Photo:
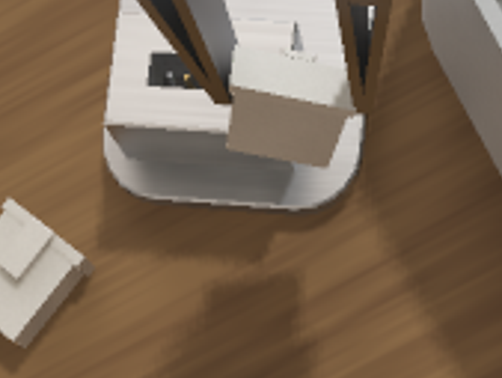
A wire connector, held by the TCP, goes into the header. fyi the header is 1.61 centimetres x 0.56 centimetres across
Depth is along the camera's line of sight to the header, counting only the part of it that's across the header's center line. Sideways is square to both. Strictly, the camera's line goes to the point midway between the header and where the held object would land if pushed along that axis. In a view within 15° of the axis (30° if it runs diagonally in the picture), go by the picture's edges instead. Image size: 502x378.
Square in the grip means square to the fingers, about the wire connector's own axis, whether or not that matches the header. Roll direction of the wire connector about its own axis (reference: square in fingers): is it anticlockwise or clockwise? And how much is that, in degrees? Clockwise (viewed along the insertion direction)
0°

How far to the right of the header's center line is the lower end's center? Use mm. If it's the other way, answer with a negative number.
7.3

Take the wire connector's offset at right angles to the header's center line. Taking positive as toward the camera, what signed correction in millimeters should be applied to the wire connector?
-16.9 mm

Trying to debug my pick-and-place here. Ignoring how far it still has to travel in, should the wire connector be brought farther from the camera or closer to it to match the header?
Farther

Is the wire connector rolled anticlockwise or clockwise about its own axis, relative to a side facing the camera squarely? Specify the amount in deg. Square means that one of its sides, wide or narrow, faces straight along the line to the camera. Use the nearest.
anticlockwise, 8°

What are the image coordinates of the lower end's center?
(278, 144)

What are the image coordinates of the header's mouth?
(199, 72)

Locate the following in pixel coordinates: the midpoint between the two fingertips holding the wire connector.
(296, 79)

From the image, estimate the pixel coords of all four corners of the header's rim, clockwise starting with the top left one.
(151, 51), (252, 57), (247, 92), (146, 86)

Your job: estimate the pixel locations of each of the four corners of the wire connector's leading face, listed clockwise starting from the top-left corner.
(229, 118), (330, 138), (327, 169), (225, 149)

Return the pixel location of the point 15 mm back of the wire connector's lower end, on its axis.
(292, 92)

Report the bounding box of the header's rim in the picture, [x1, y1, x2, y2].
[146, 51, 252, 92]

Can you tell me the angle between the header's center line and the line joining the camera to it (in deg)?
31°

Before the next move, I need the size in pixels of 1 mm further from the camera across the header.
6.1

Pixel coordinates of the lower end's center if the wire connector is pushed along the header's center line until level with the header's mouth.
(280, 150)

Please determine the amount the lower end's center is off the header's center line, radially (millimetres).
18.4 mm
